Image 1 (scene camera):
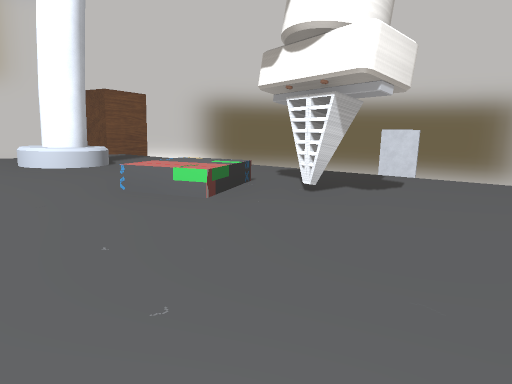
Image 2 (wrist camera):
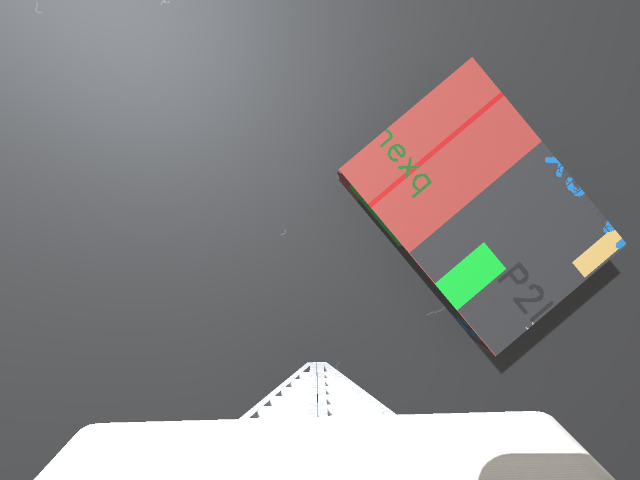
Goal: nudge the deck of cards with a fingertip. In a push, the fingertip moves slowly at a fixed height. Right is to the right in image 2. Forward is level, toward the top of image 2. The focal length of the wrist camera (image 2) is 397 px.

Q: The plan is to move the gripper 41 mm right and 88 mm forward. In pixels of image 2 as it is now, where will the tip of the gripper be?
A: (422, 141)

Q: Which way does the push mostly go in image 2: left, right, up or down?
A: up

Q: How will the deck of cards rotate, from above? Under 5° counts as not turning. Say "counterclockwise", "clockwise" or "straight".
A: clockwise
